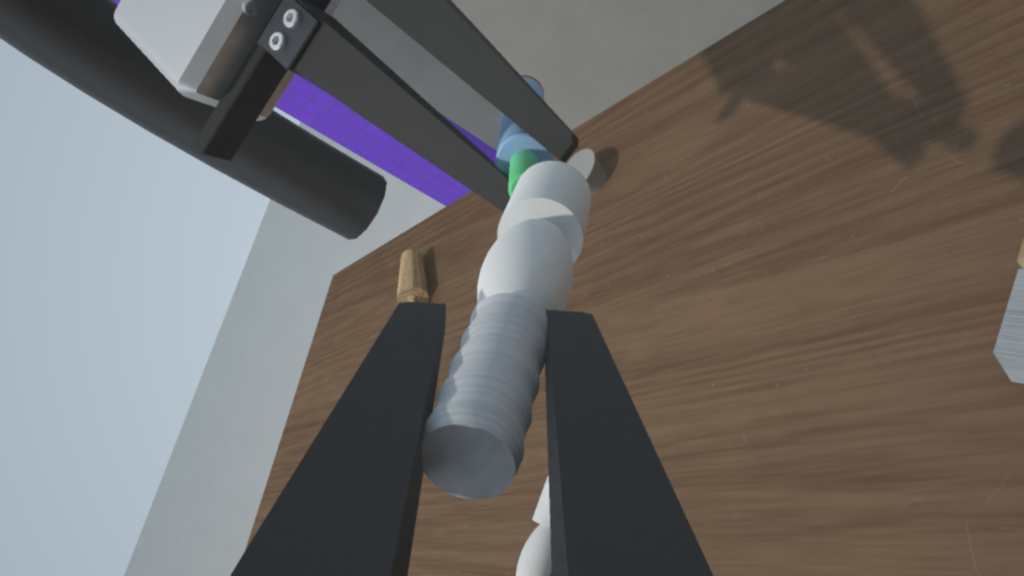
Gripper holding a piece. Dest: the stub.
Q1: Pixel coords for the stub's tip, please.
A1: x=524, y=190

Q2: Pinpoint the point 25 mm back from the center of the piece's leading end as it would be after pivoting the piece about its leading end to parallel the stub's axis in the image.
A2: x=558, y=236

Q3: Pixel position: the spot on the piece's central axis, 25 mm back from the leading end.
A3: x=537, y=246

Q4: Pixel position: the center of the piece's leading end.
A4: x=553, y=196

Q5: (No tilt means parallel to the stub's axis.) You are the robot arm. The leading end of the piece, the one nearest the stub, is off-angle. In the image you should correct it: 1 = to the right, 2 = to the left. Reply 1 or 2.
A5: 2

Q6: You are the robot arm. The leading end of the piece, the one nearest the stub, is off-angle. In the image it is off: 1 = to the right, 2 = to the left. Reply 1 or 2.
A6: 1

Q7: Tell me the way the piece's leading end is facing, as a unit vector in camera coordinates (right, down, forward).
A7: [0.16, -0.48, 0.86]

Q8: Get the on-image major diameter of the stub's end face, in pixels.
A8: 26

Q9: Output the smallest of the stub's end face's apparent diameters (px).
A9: 25

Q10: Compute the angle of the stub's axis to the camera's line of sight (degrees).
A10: 17

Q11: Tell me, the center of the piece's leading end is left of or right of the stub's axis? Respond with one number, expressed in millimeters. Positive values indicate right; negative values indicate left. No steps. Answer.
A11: 6.5

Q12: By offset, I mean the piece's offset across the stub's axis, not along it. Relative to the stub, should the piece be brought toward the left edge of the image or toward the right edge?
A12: It should be brought toward the left edge.

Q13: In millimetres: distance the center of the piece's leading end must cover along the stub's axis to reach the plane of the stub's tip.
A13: 12.1 mm

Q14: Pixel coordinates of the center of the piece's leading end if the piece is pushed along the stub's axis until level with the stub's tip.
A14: x=551, y=181

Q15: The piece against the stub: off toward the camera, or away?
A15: toward the camera

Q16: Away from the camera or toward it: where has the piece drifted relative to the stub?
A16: Toward it

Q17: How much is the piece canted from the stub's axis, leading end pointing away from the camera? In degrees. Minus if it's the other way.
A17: -4

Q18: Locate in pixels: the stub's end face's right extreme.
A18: x=537, y=189

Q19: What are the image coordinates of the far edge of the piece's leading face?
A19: x=555, y=231

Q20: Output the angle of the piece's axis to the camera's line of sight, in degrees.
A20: 23
